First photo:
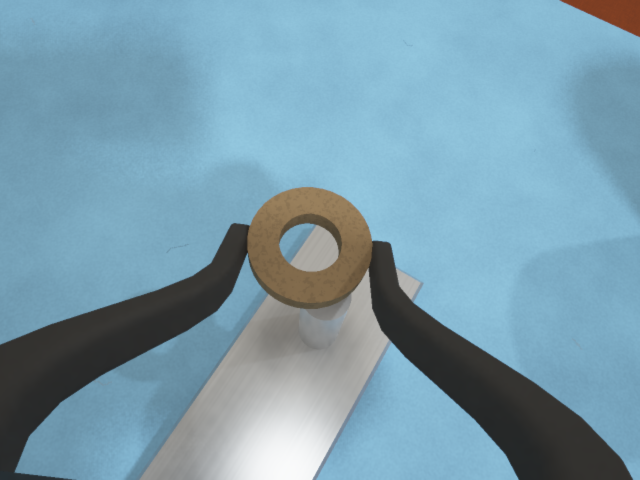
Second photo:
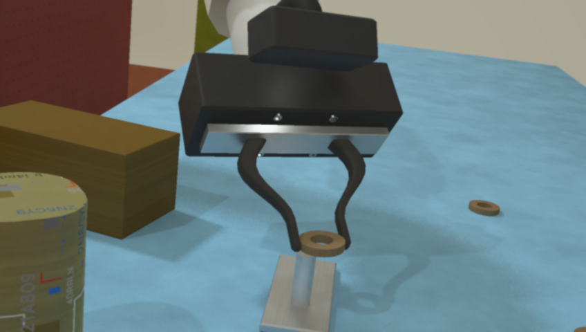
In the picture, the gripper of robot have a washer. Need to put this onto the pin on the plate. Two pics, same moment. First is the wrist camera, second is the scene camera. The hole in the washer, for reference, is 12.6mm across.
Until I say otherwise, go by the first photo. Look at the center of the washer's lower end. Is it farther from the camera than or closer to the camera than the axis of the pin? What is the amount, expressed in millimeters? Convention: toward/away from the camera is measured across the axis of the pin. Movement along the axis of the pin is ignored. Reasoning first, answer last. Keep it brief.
The first photo: lower end at [308, 250], pin at [326, 295]
The second photo: lower end at [321, 247], pin at [306, 253]
Let g be the gap along the axis, d the offset away from the first photo's camera, and s the offset to the right in the first photo
s ≈ -5.2 mm
In the first photo it looks 8.2 mm out along the axis: 0.31 g + 0.95 d + 0.08 s = 8.2
In the second photo it looks 4.1 mm out along the axis: 0.92 g - 0.37 d - 0.15 s = 4.1
Solving: g = 6.4 mm, d = 7.0 mm
Answer: 7.0 mm farther
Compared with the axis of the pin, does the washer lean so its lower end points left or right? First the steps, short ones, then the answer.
Lower end at [308, 250]
10 mm back along its center line: [313, 231]
If it were straight, that would be at [310, 230]
The difference has a component of 2.7 px right
At about 5.26 px/mm, that's 2.7 / 5.26 = 0.5 mm
Its rear end leans asin(0.5 / 10) = 3° that way, so its lower end points left
Answer: left
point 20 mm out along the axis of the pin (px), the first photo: [334, 261]
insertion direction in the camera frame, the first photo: [-0.06, 0.41, 0.91]
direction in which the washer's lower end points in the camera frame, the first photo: [-0.11, 0.40, 0.91]
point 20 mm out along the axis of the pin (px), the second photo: [310, 219]
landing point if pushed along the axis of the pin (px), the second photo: [319, 258]
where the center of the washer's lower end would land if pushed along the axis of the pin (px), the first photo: [307, 262]
